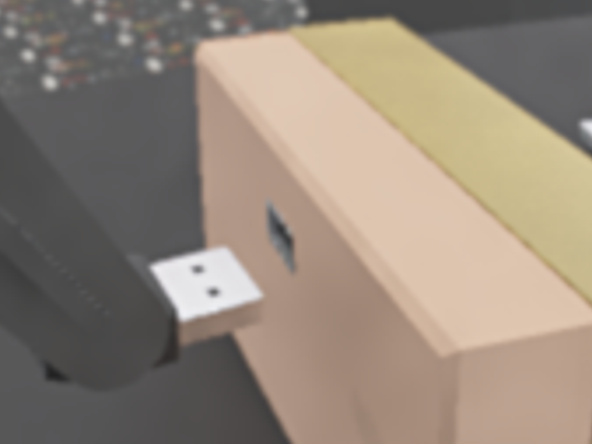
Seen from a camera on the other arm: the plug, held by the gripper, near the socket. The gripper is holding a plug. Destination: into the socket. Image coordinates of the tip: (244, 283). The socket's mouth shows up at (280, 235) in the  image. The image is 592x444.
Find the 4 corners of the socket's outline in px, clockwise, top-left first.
(267, 202), (292, 237), (293, 270), (269, 234)
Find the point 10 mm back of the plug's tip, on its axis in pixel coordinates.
(175, 302)
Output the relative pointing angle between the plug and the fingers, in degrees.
57 degrees
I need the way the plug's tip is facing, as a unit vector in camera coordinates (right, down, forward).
[0.81, -0.25, 0.53]
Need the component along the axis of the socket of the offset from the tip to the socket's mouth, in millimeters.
9 mm
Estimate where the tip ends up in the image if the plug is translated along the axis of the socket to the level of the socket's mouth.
(308, 272)
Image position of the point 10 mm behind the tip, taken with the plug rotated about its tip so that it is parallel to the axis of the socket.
(172, 296)
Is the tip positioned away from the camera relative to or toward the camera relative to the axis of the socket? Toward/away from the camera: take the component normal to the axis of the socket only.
toward
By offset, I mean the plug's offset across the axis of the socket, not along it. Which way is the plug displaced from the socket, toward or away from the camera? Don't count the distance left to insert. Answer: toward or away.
toward
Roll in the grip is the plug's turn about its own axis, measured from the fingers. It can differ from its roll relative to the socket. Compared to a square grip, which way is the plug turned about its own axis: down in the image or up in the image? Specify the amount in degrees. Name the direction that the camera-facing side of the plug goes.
down, 11 degrees
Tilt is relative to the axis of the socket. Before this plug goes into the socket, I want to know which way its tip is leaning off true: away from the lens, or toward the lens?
Away from the lens
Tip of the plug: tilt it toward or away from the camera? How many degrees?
Toward, 8°
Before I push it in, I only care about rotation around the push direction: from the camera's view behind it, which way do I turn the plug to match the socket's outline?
Counterclockwise
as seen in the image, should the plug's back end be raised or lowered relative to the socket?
it should be raised.
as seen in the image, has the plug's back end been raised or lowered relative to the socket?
it's been lowered.
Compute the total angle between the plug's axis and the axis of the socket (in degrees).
10 degrees
